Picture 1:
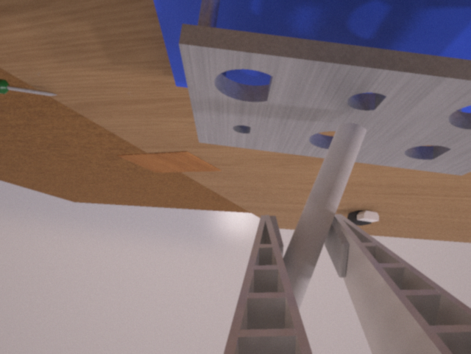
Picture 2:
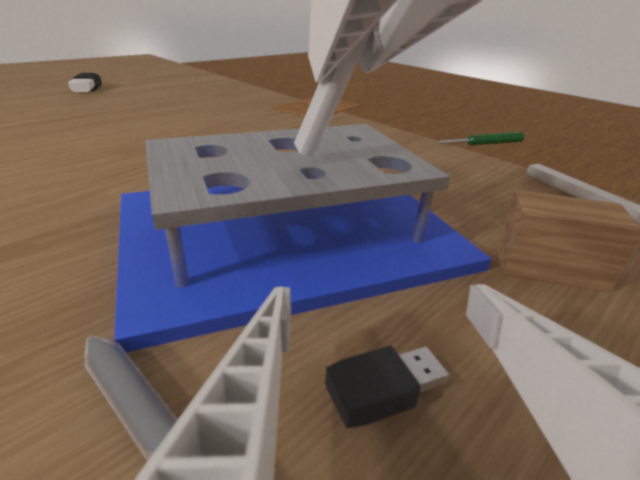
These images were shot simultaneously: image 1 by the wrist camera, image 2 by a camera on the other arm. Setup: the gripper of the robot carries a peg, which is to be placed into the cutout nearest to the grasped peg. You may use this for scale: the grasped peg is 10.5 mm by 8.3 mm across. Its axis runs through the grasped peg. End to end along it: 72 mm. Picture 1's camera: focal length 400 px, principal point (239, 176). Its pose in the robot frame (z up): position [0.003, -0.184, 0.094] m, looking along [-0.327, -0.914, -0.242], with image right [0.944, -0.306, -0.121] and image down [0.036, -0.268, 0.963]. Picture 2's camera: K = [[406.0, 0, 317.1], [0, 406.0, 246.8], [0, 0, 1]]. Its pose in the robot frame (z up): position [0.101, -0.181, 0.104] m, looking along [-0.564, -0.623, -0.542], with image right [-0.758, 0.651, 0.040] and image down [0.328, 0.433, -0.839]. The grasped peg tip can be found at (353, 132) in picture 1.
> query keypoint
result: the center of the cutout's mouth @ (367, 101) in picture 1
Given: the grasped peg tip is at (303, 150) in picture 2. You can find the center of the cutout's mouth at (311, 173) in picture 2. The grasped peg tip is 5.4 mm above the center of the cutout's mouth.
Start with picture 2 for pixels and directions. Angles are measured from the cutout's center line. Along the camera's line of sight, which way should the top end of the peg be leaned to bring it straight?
Away from the camera
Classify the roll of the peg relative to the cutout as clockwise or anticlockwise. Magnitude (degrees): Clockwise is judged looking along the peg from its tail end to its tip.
0 deg
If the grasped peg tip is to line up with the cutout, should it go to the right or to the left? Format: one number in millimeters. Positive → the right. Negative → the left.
3.7
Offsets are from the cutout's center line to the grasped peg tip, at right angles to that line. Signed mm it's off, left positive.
3.7 mm
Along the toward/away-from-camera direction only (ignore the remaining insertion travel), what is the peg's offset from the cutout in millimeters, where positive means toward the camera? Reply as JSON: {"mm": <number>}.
{"mm": -11.3}
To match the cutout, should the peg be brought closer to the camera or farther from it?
Closer
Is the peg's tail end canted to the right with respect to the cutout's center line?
Yes
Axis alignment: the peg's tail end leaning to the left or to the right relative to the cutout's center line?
Right
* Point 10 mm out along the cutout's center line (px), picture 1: (366, 133)
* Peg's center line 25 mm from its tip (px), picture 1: (327, 197)
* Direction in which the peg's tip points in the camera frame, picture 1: [0.42, -0.81, 0.41]
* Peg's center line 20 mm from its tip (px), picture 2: (322, 106)
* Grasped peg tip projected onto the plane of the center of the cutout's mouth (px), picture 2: (302, 162)
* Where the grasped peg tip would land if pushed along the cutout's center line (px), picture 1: (354, 117)
